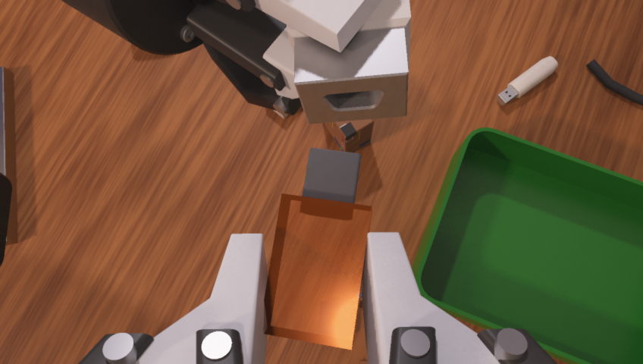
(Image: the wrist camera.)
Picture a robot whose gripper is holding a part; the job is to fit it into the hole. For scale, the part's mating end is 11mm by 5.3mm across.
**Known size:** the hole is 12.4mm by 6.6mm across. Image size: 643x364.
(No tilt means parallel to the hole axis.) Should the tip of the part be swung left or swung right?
It should be swung left.
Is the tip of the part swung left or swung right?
It's swung right.
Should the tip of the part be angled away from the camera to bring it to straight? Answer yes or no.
yes
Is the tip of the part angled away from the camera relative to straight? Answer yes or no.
no
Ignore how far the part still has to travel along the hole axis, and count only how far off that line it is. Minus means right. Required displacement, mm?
-4 mm
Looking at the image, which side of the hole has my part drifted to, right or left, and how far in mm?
Left, 4 mm
